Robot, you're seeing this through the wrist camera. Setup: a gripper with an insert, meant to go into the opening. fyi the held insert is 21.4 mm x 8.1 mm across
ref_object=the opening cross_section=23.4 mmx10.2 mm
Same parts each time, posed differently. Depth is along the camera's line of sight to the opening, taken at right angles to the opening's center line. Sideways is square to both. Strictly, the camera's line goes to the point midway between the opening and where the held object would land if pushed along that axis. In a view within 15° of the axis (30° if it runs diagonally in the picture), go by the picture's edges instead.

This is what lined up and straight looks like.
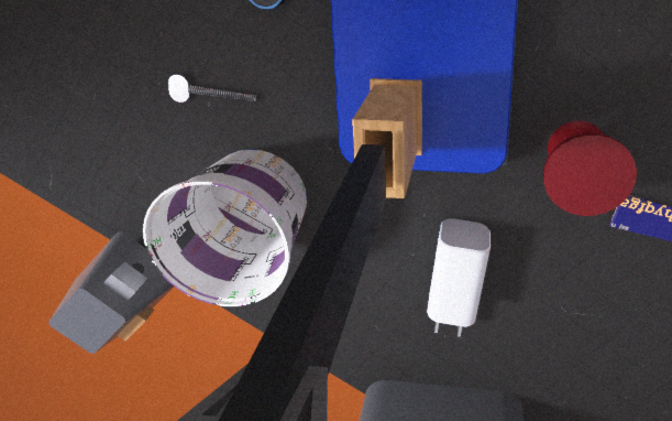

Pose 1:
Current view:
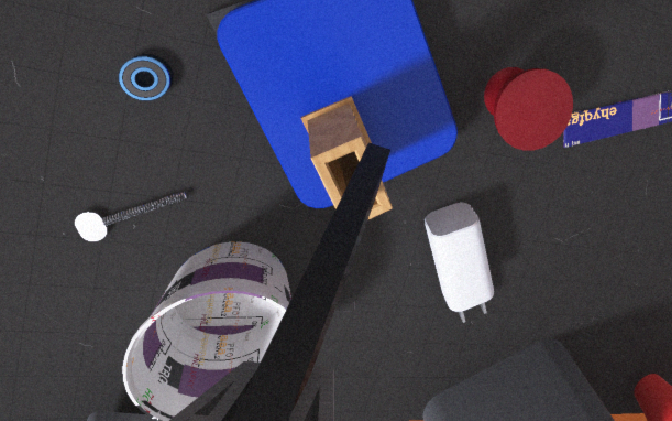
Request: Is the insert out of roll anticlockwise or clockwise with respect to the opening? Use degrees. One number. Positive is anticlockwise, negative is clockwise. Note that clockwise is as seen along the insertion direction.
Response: -36
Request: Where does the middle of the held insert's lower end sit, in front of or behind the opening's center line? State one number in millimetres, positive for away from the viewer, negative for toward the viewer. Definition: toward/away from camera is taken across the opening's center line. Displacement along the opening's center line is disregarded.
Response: -4
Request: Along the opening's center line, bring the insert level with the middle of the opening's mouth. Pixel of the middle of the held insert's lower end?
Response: (370, 168)
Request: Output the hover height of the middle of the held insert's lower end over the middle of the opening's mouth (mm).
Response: 3

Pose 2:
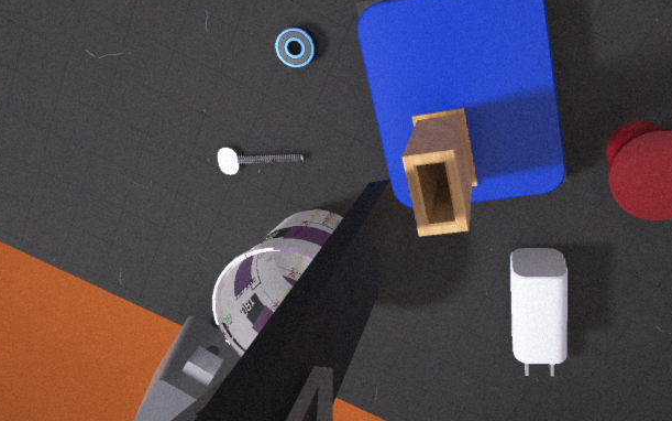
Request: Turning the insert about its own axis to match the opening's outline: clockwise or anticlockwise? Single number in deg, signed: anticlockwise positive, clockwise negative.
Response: -2
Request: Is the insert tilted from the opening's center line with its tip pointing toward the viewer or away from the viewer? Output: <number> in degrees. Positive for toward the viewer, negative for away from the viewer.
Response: -5
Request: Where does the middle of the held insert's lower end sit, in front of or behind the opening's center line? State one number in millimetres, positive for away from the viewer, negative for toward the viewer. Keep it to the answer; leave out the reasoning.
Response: 11
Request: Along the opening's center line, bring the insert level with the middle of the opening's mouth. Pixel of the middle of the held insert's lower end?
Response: (386, 207)
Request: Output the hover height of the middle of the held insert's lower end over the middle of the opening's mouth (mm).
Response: 1

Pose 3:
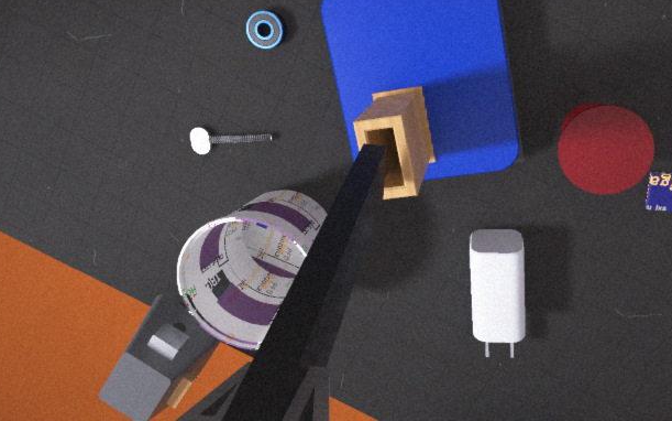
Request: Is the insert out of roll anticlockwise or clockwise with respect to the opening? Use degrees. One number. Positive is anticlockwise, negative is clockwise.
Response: -16
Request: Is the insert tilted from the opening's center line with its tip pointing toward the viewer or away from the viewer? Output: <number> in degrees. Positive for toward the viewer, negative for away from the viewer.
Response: 5
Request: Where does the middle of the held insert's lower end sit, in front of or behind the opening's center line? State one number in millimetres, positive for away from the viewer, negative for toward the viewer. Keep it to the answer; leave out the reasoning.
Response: 2
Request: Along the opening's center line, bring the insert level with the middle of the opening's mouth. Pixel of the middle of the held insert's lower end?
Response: (380, 160)
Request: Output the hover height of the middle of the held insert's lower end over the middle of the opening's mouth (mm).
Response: 11

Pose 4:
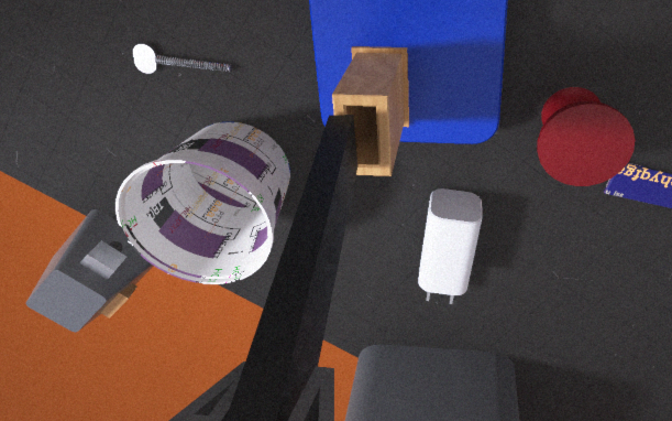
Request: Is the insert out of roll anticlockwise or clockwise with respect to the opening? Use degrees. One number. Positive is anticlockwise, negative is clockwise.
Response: 0
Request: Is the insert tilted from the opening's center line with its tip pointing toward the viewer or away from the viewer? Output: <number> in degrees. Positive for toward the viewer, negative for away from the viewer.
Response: 1
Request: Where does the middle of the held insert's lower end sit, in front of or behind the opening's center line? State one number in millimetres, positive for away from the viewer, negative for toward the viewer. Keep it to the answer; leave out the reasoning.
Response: 4
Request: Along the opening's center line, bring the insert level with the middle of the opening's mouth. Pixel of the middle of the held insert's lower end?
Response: (344, 139)
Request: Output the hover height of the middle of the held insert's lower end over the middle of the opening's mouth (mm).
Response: 1

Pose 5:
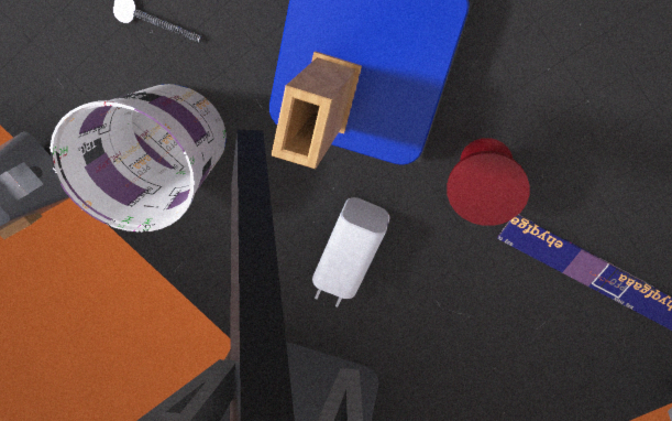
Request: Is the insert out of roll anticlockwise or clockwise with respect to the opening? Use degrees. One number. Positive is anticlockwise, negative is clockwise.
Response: 4
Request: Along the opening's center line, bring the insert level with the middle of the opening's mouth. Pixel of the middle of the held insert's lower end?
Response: (280, 122)
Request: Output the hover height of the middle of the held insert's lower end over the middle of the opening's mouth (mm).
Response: 30

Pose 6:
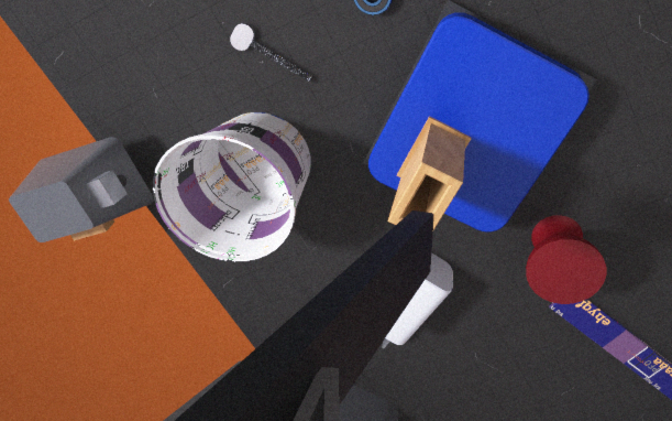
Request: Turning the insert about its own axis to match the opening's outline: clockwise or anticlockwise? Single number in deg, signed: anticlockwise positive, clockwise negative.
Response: -27
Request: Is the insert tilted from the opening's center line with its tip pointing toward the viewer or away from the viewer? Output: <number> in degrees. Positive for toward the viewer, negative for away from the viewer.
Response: -16
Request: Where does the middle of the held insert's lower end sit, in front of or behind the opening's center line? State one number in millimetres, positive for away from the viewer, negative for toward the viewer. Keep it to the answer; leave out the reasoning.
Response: -1
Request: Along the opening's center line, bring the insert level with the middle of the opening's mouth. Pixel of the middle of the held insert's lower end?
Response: (428, 201)
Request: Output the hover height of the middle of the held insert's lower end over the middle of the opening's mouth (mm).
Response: 26

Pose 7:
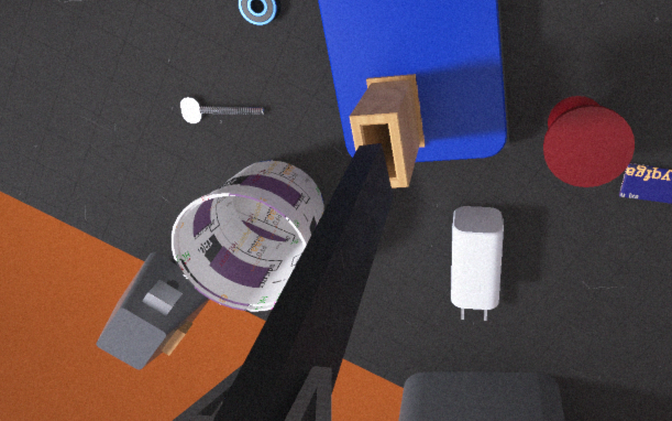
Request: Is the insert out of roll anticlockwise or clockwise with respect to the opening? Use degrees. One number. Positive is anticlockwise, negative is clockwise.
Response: 3
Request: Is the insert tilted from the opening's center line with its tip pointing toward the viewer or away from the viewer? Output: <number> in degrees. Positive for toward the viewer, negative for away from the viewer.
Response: 0
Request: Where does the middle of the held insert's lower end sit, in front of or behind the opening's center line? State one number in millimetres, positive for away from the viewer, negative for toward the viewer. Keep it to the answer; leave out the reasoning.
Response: -2
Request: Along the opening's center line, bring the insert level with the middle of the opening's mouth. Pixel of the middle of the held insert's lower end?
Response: (385, 149)
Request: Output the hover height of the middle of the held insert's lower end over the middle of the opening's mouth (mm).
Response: 17
